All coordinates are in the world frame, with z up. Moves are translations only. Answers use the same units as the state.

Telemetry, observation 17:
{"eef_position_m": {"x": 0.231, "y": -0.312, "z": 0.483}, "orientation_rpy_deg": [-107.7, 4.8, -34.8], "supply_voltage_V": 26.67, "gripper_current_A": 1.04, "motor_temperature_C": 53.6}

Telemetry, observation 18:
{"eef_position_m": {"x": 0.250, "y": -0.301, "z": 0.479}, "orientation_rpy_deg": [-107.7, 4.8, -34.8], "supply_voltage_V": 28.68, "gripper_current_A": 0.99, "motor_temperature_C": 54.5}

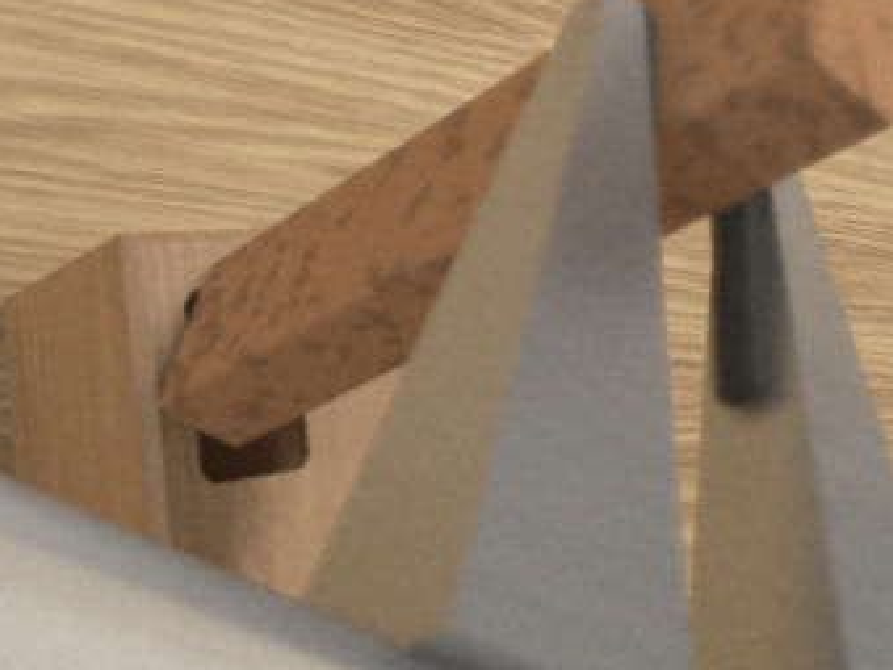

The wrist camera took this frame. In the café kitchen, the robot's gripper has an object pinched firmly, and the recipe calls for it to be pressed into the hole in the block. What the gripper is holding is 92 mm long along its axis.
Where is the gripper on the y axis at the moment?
-0.301
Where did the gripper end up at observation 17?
{"x": 0.231, "y": -0.312, "z": 0.483}
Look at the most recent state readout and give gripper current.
0.99 A
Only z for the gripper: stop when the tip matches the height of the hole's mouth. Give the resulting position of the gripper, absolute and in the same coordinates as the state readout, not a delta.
{"x": 0.250, "y": -0.301, "z": 0.477}
